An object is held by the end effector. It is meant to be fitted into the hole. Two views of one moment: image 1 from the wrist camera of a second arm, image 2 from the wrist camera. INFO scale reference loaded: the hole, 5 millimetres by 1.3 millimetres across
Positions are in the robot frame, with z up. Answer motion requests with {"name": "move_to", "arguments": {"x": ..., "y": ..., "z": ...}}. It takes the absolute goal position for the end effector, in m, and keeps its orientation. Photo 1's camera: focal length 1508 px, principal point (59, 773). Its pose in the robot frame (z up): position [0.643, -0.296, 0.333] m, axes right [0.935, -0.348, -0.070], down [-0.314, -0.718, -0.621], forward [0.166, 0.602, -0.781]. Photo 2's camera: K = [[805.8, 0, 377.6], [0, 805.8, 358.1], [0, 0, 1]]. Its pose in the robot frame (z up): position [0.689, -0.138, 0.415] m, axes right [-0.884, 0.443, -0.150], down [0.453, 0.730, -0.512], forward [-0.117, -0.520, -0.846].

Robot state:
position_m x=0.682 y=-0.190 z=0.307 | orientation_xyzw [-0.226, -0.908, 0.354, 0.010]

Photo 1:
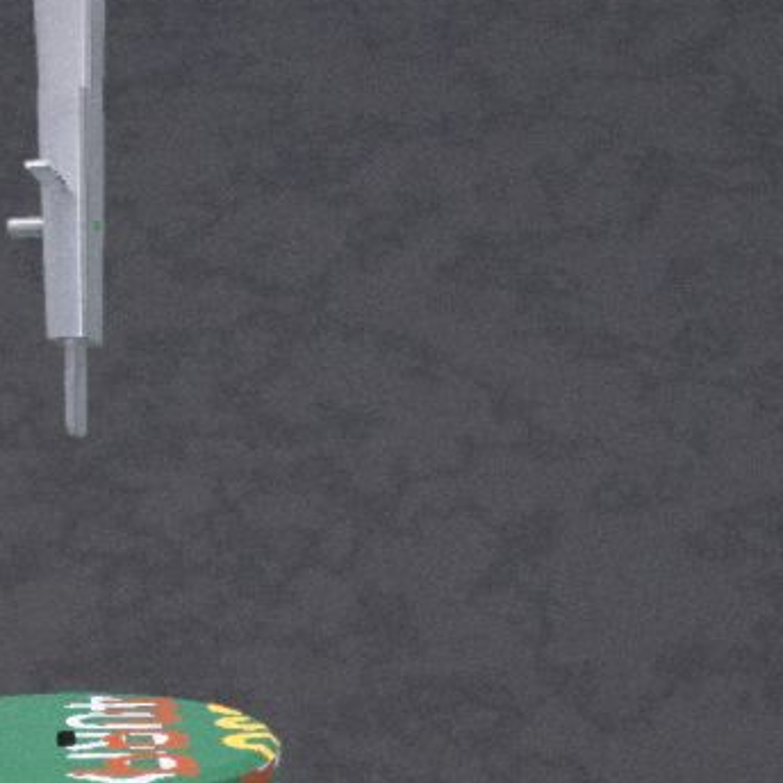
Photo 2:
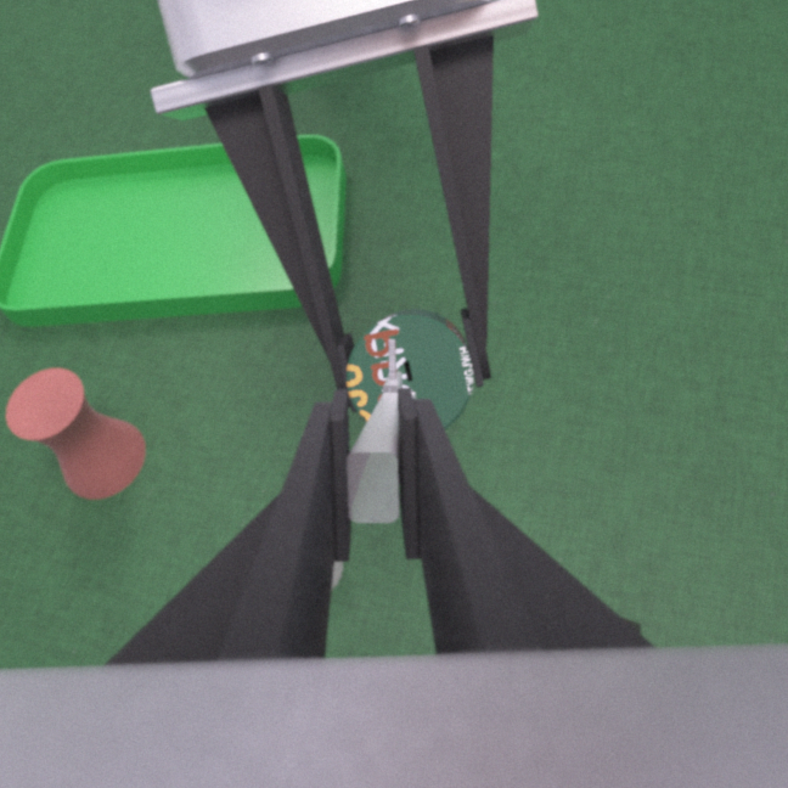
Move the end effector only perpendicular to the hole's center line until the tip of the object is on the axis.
{"name": "move_to", "arguments": {"x": 0.681, "y": -0.189, "z": 0.307}}
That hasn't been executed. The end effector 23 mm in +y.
{"name": "move_to", "arguments": {"x": 0.682, "y": -0.167, "z": 0.307}}
